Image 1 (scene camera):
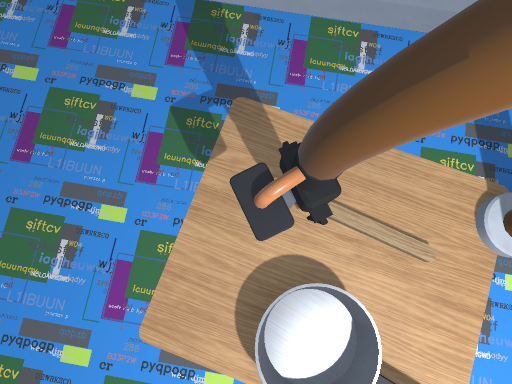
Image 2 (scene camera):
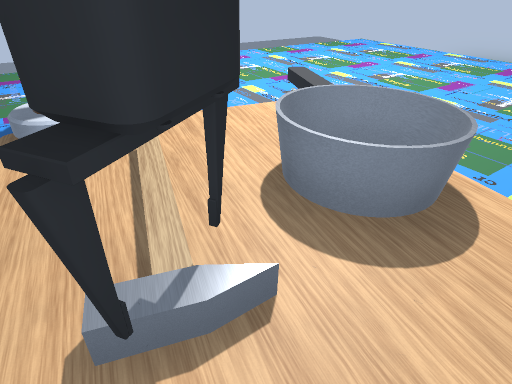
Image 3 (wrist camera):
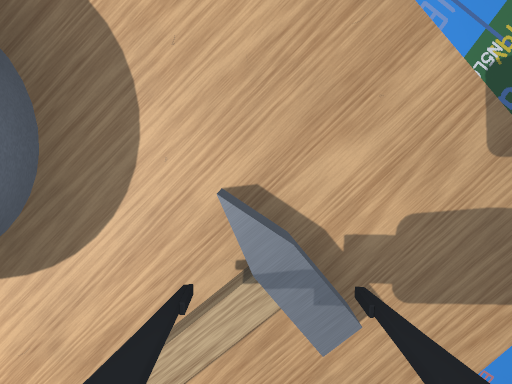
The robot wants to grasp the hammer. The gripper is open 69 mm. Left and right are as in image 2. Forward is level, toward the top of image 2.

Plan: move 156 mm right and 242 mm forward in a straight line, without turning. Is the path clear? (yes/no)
no
